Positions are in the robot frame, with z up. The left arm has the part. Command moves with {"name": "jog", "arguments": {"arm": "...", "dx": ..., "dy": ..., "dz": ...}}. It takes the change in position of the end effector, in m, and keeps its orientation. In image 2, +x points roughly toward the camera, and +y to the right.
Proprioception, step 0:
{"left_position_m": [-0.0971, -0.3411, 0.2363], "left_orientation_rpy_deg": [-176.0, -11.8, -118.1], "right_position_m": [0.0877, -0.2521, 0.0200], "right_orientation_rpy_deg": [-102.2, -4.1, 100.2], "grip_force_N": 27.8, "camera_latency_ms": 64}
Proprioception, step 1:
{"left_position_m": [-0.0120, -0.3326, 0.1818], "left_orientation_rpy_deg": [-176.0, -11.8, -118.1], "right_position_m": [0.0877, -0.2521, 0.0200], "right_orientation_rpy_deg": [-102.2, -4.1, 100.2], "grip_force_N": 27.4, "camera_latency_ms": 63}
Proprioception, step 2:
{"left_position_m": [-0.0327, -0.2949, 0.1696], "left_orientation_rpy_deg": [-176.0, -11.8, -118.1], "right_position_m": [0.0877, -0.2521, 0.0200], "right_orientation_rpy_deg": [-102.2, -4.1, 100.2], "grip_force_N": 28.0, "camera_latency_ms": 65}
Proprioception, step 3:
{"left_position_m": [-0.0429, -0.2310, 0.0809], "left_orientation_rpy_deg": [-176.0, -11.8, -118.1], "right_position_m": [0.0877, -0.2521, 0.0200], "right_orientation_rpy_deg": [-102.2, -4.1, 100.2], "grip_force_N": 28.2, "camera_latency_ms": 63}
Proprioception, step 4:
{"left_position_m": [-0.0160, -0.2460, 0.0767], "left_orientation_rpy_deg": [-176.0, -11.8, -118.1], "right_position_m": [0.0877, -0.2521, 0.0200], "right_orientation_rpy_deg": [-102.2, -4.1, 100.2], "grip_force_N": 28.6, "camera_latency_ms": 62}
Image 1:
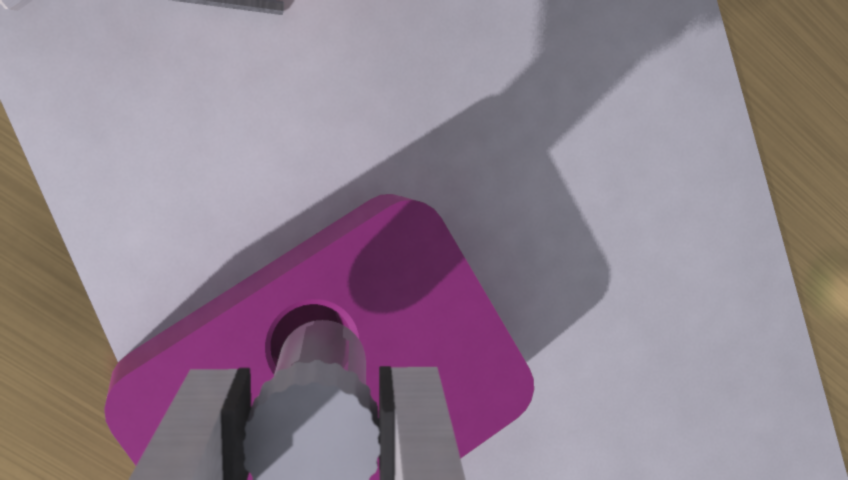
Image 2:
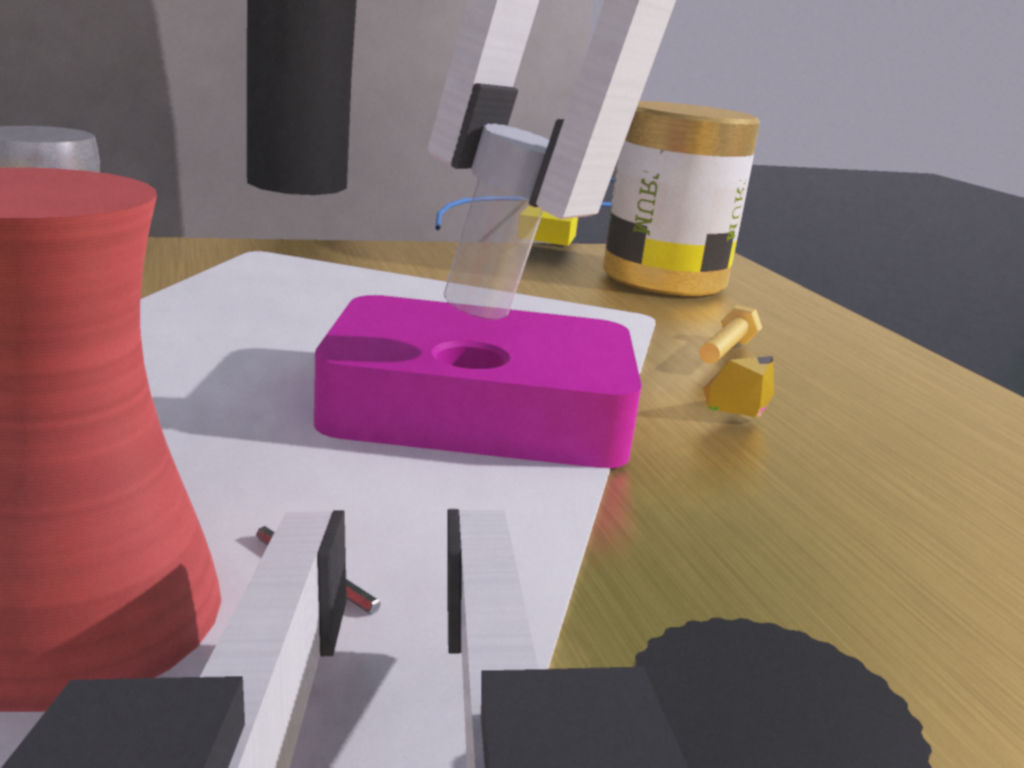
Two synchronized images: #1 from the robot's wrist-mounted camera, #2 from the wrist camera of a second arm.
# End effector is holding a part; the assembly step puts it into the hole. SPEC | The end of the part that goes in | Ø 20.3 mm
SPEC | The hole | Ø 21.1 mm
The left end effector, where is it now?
[-0.0160, -0.2460, 0.0767]
